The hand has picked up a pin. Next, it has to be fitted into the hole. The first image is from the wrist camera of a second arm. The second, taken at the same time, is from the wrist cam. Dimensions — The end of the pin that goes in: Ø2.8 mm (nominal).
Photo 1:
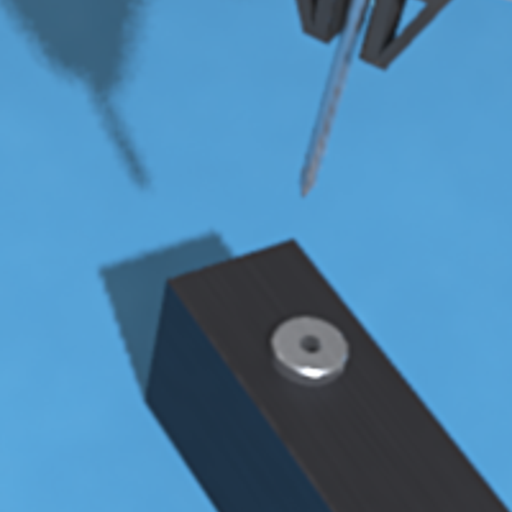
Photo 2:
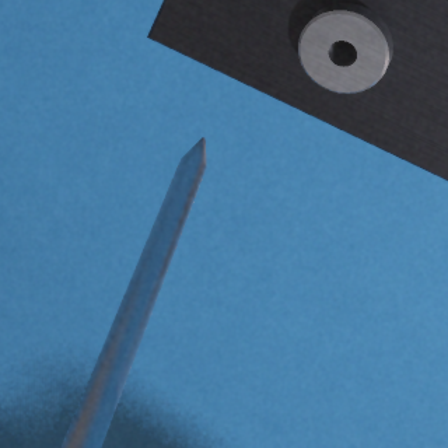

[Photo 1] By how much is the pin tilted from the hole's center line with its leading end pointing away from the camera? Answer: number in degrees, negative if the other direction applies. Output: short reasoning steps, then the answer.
If it were straight, the pin would be seen about 48° from end-on
It's seen about 35° from end-on
Its back end leans 48 - 35 = 13° closer to the camera, so its leading end points farther from the camera
Final answer: 13
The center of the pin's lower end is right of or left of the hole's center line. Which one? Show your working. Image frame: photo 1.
Leading end at (302,196), hole at (310,344)
Gap along the axis ≈ 27.0 mm
Pushed straight in, it lands at (272,313)
Its miss has a component of 44.8 px left
Scale that way ≈ 6.05 px/mm
Offset = 44.8 / 6.05 = 7.4 mm
Final answer: left
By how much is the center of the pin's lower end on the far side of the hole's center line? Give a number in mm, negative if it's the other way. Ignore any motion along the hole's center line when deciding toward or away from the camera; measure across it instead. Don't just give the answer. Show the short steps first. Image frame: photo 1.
Photo 1: leading end at (302,196), hole at (310,344)
Photo 2: leading end at (203,138), hole at (342,53)
Let g be the gap along the axis, d the offset away from photo 1's camera, and s the offset to the right in photo 1
s ≈ -7.4 mm
In photo 1 it looks 21.6 mm out along the axis: 0.68 g + 0.73 d + 0.01 s = 21.6
In photo 2 it looks 15.1 mm out along the axis: 0.47 g - 0.57 d - 0.67 s = 15.1
Solving: g = 27.0 mm, d = 4.5 mm
Final answer: 4.5
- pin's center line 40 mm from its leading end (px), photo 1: (351,30)
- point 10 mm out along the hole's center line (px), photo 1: (322,303)
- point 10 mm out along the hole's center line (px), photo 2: (323,86)
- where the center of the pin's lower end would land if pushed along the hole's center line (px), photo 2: (279,39)
